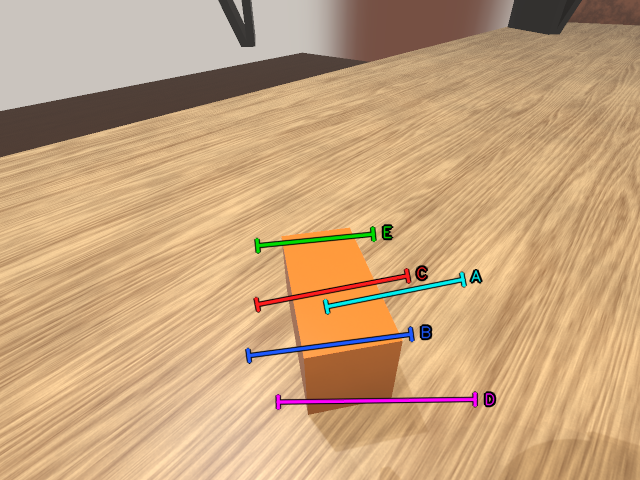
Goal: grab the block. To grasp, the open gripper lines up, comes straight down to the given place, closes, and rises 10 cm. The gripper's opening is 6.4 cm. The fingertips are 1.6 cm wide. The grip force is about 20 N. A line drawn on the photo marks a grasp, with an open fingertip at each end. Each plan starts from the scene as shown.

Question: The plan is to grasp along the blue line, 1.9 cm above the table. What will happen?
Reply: It's held firmly, and lifts cleanly.

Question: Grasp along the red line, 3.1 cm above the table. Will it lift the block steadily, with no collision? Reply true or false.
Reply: true
